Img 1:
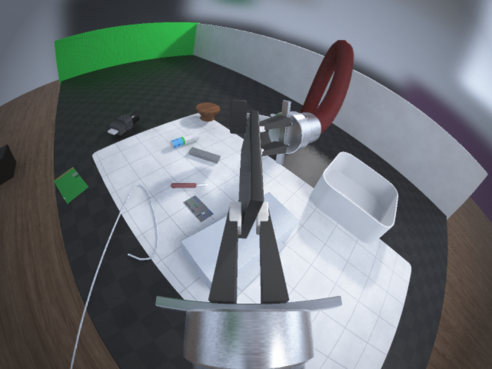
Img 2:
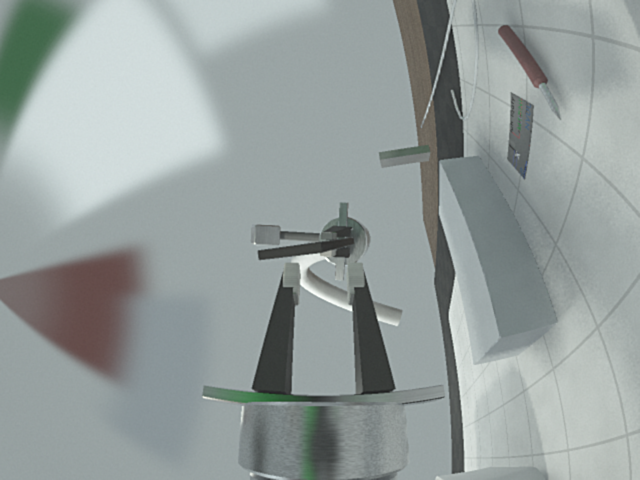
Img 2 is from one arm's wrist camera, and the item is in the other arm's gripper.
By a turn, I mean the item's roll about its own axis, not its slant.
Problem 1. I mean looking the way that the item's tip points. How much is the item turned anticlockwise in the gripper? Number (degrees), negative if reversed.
-12

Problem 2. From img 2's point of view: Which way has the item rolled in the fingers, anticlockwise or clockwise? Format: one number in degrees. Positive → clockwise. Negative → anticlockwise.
-12
